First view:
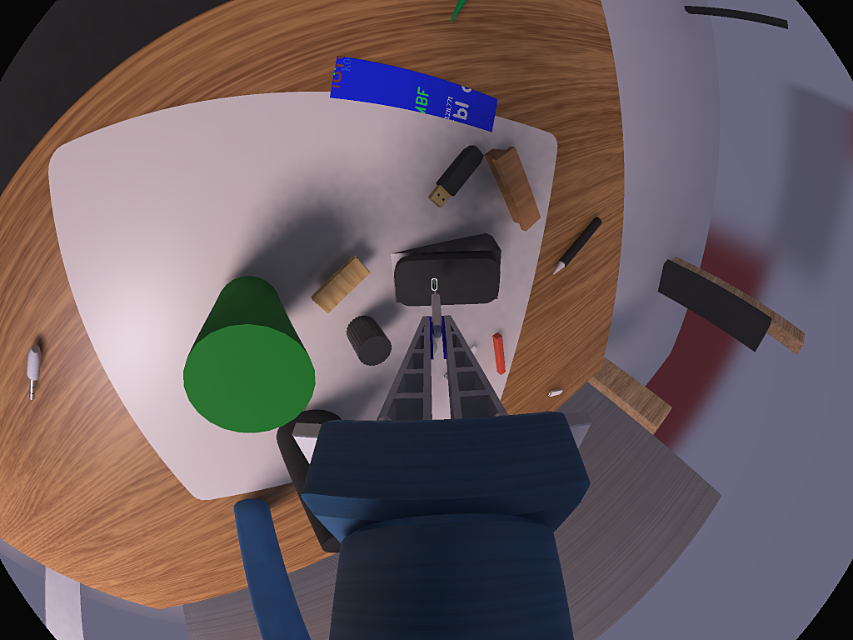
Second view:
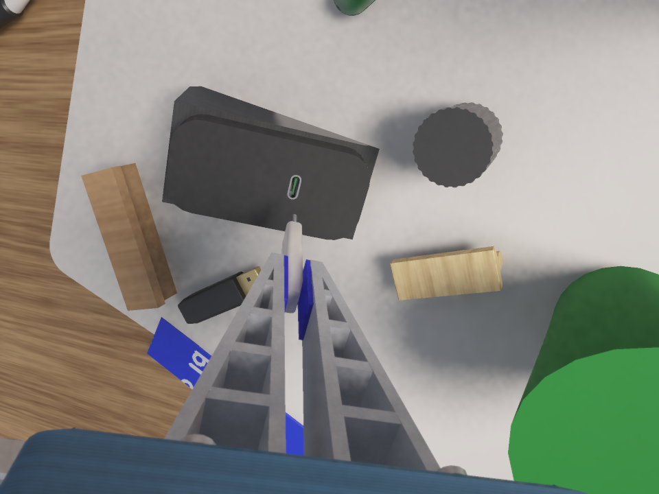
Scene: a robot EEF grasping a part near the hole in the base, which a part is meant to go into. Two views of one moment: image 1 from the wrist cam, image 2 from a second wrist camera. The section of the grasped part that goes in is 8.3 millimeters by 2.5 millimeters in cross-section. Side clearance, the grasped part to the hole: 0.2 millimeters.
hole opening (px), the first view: (434, 284)
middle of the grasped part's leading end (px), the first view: (435, 296)
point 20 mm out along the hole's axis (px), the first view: (435, 298)
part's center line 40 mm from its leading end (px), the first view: (437, 328)
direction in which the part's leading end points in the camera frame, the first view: [0.00, -0.48, 0.88]
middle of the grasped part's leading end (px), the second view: (292, 224)
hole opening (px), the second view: (294, 187)
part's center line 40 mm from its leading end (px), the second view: (291, 294)
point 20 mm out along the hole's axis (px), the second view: (295, 206)
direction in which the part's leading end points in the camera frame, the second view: [-0.06, -0.52, 0.85]
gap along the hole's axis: 25.3 mm
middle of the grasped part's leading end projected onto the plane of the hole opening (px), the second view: (291, 198)
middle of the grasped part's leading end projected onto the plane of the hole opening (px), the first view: (434, 278)
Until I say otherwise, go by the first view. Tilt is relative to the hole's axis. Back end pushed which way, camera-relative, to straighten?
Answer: Away from the camera.
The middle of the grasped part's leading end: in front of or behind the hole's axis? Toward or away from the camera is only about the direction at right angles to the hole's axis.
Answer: in front
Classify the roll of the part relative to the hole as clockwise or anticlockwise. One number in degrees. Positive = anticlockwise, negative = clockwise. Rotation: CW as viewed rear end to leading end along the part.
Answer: 0.0
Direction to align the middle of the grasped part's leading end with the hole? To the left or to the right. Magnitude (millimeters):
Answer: left, 0.3 mm
